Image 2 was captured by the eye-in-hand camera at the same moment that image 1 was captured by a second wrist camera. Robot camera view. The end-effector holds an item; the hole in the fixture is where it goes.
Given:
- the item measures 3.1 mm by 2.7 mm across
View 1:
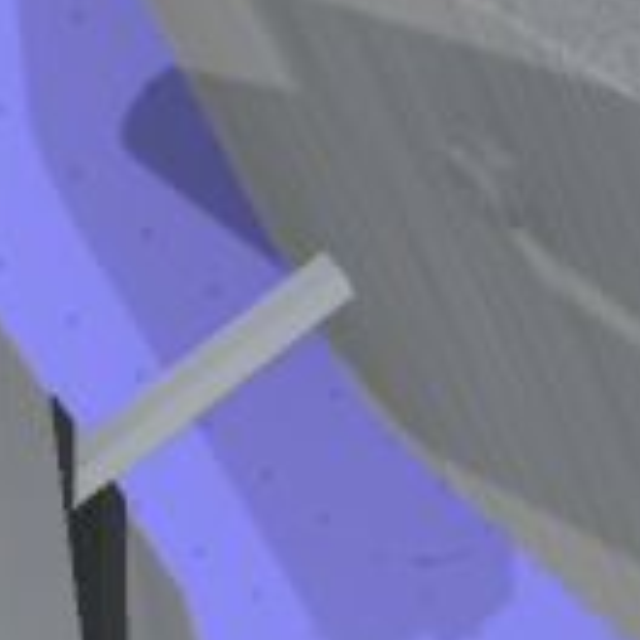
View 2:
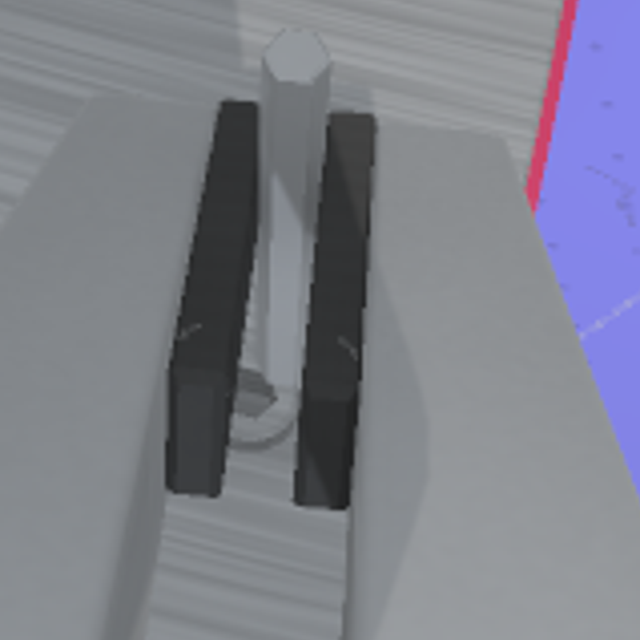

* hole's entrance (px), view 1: (468, 192)
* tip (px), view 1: (338, 272)
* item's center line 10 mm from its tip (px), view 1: (184, 389)
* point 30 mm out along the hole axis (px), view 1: (17, 536)
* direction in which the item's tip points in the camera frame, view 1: [0.80, -0.60, 0.08]
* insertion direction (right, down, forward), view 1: [0.80, -0.60, 0.08]
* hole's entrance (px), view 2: (248, 392)
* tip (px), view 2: (282, 365)
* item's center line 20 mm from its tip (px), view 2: (289, 198)
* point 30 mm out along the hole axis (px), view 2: (250, 150)
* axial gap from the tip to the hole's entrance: 9 mm
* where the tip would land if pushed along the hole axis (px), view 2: (280, 423)
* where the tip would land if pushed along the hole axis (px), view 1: (470, 171)
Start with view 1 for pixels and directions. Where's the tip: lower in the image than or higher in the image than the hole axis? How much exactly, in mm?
1 mm higher
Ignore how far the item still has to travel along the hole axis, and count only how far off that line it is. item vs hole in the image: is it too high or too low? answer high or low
high
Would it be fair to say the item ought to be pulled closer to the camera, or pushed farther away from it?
pushed
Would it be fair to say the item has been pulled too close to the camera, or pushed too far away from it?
pulled
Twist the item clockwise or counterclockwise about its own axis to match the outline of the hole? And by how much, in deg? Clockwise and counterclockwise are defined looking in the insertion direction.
9.2° clockwise
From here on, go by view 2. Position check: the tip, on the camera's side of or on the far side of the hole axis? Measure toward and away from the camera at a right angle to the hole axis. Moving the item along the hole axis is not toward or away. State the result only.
camera's side
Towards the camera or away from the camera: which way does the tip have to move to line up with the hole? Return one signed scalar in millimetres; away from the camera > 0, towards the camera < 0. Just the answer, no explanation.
2
